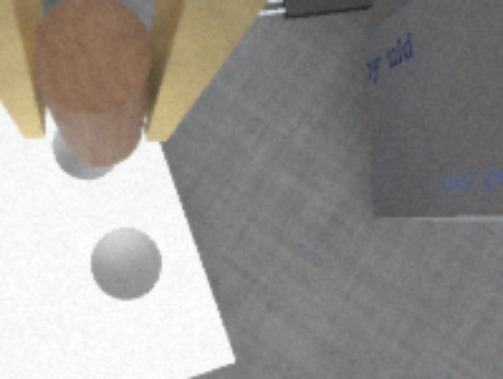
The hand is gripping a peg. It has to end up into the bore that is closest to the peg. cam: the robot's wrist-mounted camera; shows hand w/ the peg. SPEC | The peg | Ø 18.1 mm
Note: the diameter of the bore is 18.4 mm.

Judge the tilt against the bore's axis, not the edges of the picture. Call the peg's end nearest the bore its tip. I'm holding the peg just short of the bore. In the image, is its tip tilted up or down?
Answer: Down
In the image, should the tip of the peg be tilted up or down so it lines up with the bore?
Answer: up
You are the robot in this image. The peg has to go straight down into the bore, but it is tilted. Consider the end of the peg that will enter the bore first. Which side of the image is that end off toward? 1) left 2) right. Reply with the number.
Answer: 2
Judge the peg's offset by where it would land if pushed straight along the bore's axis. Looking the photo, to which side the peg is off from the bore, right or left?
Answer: Right
